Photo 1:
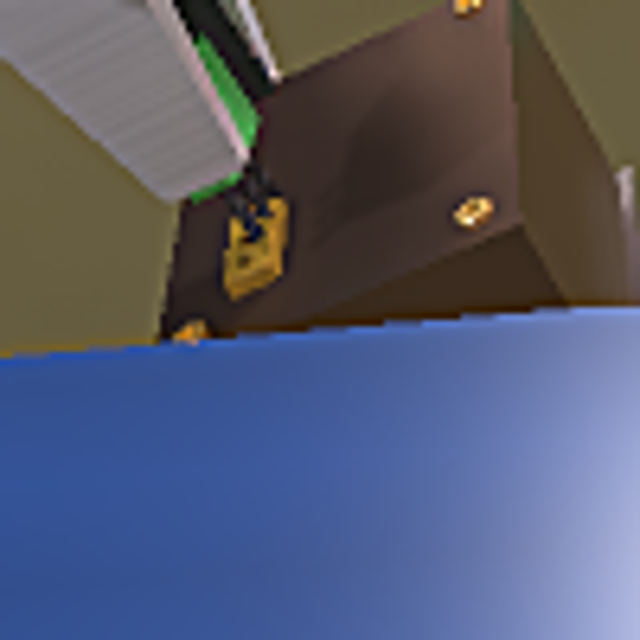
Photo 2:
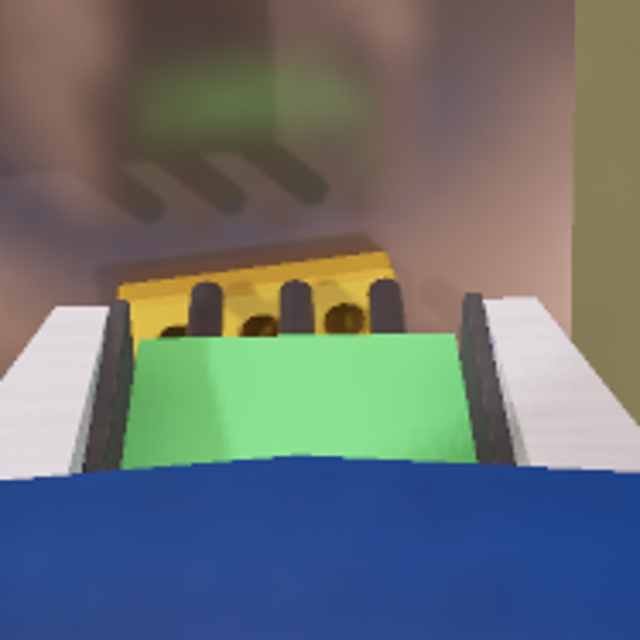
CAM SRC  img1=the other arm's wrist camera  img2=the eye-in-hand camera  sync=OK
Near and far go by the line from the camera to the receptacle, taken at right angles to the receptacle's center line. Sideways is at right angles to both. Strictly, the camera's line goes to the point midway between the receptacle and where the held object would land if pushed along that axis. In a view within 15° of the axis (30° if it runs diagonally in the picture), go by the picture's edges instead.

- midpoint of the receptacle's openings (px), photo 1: [250, 236]
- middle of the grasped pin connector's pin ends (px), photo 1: [266, 216]
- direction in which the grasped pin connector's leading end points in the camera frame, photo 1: [0.48, 0.77, 0.43]
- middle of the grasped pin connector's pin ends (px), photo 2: [296, 294]
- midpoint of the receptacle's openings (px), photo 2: [261, 335]
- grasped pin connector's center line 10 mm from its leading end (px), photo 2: [297, 397]
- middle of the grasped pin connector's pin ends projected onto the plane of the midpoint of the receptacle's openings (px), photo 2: [291, 271]
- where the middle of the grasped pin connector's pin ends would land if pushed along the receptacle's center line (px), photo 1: [278, 233]
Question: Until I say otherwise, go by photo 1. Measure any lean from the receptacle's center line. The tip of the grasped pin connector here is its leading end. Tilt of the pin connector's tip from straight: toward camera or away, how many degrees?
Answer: Toward, 6°
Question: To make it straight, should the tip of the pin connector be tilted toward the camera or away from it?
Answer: The tip should be tilted 6° away from the camera.
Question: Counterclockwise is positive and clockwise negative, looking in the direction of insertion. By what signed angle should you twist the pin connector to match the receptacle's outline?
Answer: +4°
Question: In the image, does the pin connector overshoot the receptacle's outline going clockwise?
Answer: Yes.
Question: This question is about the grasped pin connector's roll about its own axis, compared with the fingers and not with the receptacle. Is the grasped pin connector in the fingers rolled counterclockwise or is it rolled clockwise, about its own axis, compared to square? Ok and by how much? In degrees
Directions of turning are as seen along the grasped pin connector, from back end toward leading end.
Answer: 0 degrees
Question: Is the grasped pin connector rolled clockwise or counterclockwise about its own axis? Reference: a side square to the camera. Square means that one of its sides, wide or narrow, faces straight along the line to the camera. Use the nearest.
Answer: clockwise
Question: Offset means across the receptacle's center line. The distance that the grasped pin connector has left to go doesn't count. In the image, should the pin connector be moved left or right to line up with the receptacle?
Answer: Left
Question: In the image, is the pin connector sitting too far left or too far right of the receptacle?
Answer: Right
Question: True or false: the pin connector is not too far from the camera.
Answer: True
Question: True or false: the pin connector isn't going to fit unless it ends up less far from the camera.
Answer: False
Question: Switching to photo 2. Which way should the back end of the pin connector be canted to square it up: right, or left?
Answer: It should be canted right.
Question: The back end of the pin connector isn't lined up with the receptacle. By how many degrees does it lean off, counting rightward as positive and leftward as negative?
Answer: -5°
